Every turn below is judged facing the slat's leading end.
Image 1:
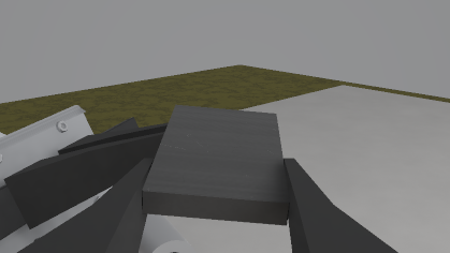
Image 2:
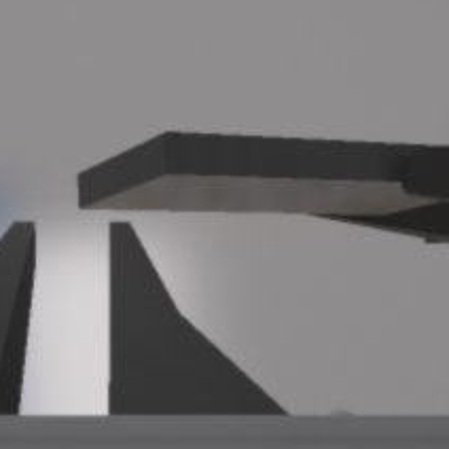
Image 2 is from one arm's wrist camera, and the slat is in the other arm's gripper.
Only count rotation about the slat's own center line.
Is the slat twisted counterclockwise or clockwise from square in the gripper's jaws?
counterclockwise
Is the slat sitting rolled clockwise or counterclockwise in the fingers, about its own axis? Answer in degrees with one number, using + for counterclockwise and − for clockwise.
5.0
